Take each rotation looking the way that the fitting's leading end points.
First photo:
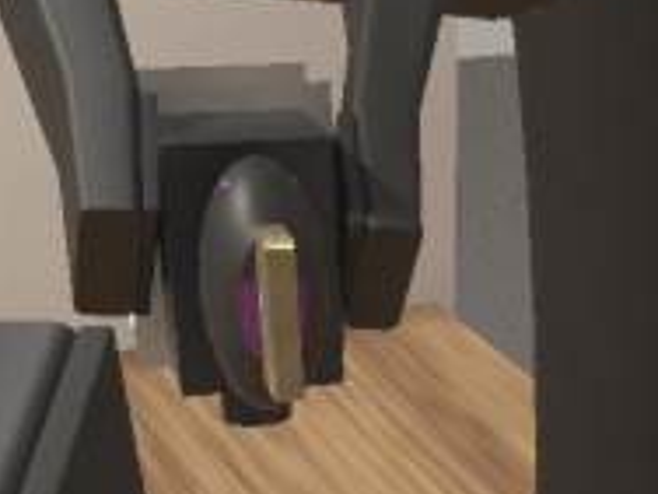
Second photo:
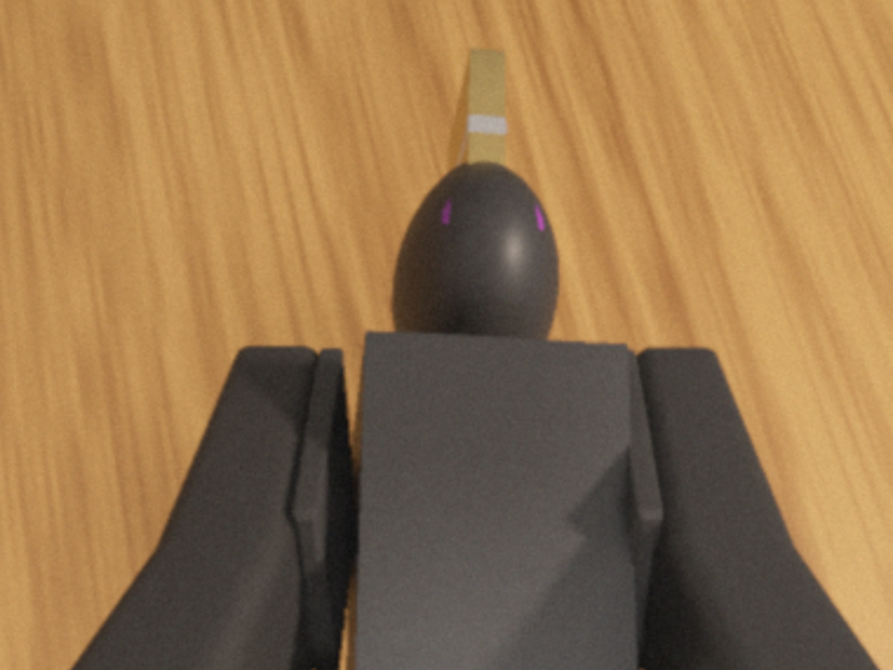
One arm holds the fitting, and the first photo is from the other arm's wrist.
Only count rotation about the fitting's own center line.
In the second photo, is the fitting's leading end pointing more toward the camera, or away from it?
Away
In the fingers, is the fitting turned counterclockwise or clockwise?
Clockwise
